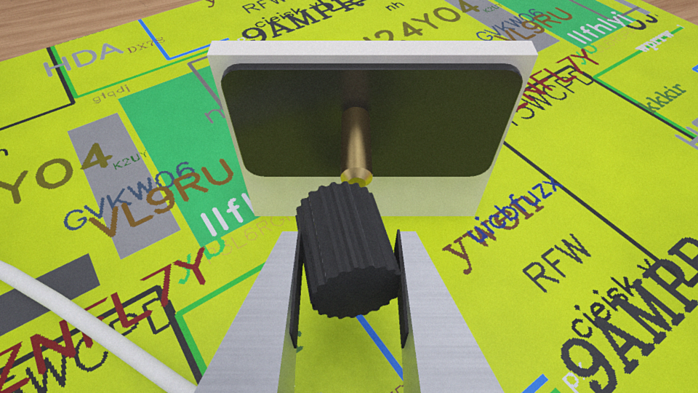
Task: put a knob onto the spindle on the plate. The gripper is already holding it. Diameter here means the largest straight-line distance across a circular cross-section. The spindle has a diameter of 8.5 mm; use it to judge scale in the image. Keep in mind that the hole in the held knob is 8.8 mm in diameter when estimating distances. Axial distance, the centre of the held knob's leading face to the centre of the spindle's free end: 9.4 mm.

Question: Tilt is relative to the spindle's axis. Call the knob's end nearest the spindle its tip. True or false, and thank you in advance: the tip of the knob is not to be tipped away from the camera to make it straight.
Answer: True
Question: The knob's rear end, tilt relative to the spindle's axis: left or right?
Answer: right
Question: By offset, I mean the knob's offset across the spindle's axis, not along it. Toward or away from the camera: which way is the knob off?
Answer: Toward the camera
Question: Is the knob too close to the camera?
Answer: Yes.
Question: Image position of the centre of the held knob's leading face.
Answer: (335, 210)
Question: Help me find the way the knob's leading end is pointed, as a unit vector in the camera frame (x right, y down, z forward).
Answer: [-0.21, -0.71, 0.67]
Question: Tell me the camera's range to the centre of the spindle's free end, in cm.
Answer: 11.2 cm
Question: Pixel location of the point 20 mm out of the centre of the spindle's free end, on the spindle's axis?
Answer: (357, 249)
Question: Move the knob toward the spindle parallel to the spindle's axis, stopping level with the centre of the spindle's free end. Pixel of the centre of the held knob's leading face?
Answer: (336, 181)
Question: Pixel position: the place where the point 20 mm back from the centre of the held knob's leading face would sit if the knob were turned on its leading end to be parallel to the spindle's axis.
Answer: (334, 284)
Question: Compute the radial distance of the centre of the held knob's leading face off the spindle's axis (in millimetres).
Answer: 5.3 mm
